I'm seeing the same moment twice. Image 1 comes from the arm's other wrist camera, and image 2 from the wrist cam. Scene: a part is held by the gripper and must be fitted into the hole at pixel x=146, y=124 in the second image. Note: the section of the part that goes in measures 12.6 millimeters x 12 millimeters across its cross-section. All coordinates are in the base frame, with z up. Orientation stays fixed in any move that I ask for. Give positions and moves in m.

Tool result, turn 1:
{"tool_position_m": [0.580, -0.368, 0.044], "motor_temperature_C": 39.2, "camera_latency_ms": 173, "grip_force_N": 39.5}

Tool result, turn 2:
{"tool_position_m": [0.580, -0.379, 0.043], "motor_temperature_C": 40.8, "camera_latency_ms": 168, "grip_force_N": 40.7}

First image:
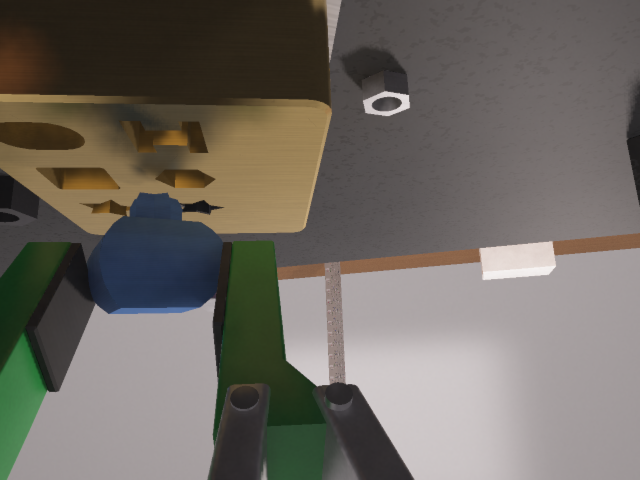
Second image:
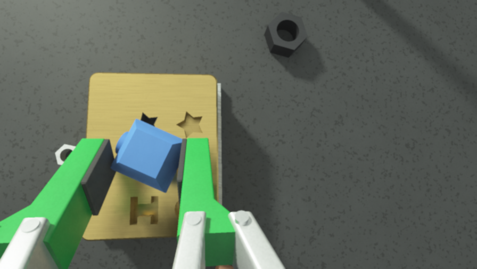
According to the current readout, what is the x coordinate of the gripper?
0.580 m

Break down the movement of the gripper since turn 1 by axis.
[0.000, -0.011, -0.001]

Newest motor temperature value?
40.8 C
